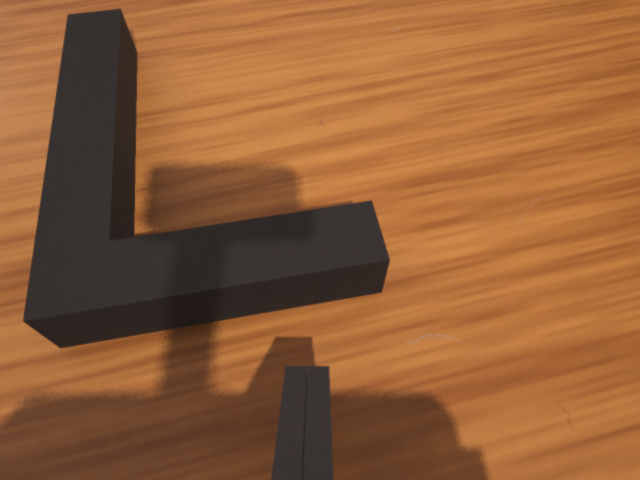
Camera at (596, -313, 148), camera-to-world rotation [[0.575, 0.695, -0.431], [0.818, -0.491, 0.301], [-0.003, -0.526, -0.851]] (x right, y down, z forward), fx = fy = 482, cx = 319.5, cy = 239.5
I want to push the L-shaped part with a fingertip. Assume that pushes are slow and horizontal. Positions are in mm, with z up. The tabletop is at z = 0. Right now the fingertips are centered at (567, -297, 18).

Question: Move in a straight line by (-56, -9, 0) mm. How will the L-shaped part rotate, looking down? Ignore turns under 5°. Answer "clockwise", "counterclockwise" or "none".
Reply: none

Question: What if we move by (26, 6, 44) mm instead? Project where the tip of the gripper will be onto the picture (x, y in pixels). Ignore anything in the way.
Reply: (420, 431)
